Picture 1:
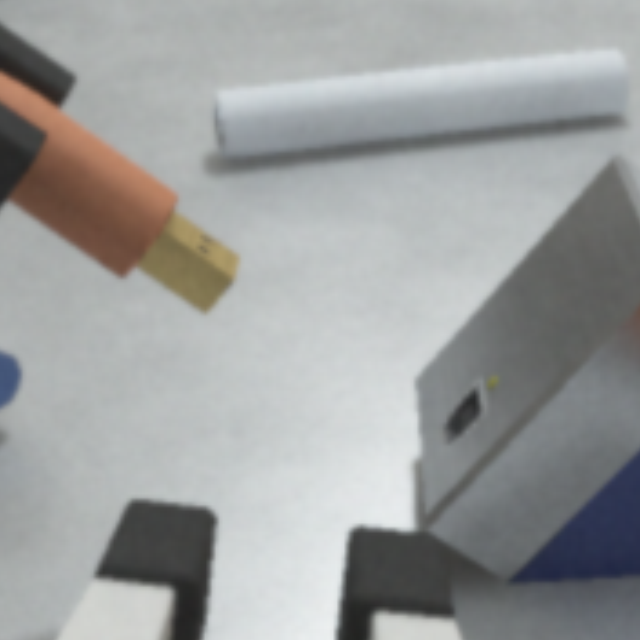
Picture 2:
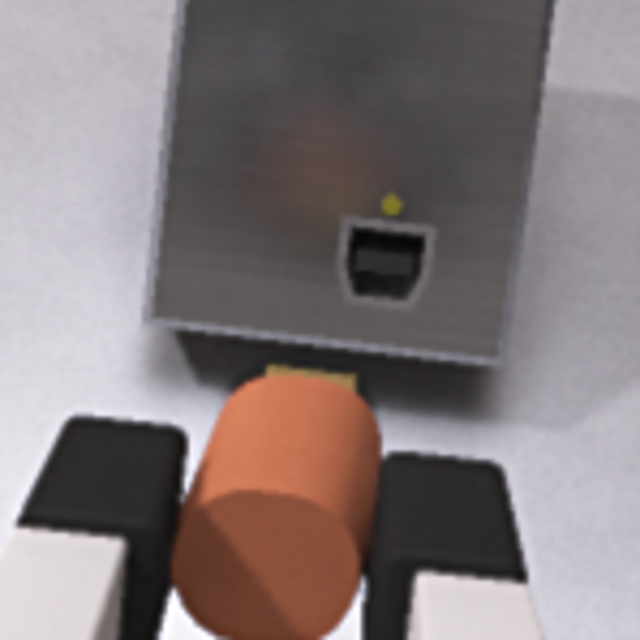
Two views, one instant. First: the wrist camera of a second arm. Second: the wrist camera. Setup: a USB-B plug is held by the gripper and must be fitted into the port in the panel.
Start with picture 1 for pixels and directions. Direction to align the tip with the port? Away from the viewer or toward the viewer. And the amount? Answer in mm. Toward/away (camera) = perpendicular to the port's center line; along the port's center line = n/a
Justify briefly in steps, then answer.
Picture 1: tip at (223, 287), port at (462, 417)
Picture 2: tip at (307, 408), port at (384, 264)
Let g be the gap along the axis, d the offset away from picture 1's camera, and s the offset downward in picture 1
s ≈ 3.7 mm
In picture 1 it looks 36.5 mm out along the axis: 0.93 g + 0.36 d = 36.5
In picture 2 it looks -7.2 mm across the axis (right is positive): -0.97 d + 0.25 s = -7.2
Solving: g = 36.0 mm, d = 8.4 mm
Answer: 8.4 mm toward

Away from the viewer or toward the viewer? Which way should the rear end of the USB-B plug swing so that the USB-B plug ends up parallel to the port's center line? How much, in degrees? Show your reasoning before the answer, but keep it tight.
If it were straight, the USB-B plug would be seen about 79° from end-on
It's seen about 81° from end-on
Its rear end leans 81 - 79 = 2° away from the viewer, so its tip points toward the viewer
Answer: 2° toward

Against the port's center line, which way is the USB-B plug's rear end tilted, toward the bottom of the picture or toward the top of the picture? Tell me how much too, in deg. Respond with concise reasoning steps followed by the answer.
Tip at (223, 287)
20 mm back along its center line: (102, 203)
If it were straight, that would be at (102, 205)
The difference has a component of 1.6 px toward the top of the picture
At about 7.47 px/mm, that's 1.6 / 7.47 = 0.2 mm
Its rear end leans asin(0.2 / 20) = 1° that way, so its tip points toward the bottom of the picture
Answer: 1° up

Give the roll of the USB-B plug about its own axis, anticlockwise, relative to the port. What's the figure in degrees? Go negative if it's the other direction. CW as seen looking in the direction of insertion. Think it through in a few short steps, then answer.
Across its tip, its midline runs from (208, 307) to (239, 268)
Matched to the port, that would run from (208, 307) to (239, 268)
So it's rolled about 0°
Answer: 0
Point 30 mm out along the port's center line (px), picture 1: (285, 297)
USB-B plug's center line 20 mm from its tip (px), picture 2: (290, 476)
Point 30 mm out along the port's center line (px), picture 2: (385, 331)
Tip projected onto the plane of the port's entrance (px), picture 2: (318, 316)
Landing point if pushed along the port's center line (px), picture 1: (429, 427)
